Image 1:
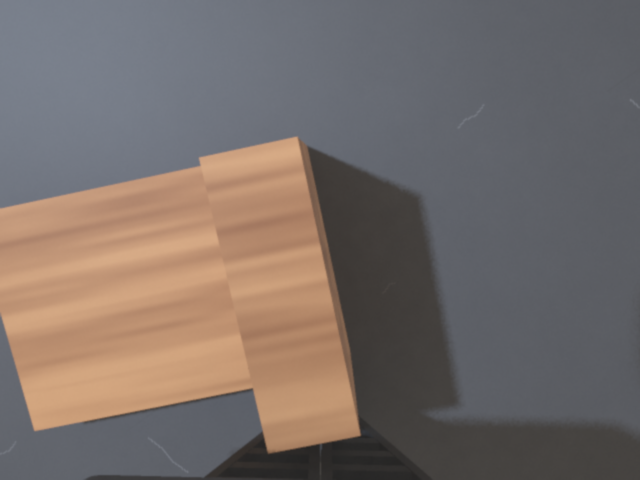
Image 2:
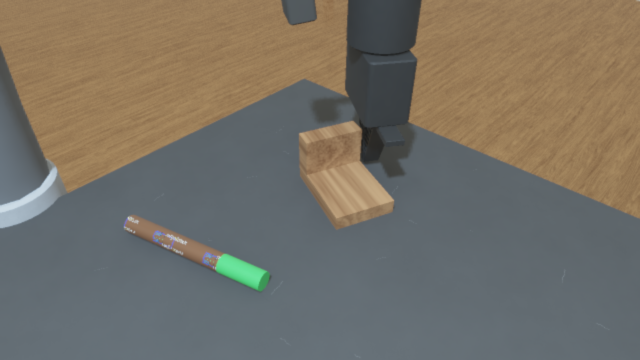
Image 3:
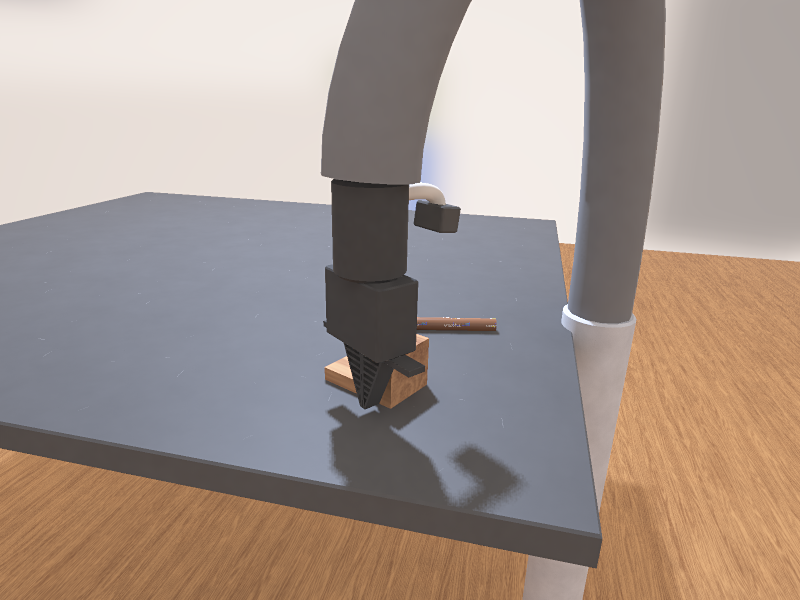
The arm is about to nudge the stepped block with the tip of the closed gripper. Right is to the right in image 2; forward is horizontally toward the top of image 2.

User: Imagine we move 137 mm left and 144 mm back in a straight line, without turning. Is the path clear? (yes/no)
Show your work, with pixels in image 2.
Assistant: Path of the gripper's tip: (369, 158) to (216, 262)
Height above the table: 7 mm to 7 mm
After 7 mm, a finger hits the stepped block at (361, 129).
Answer: no
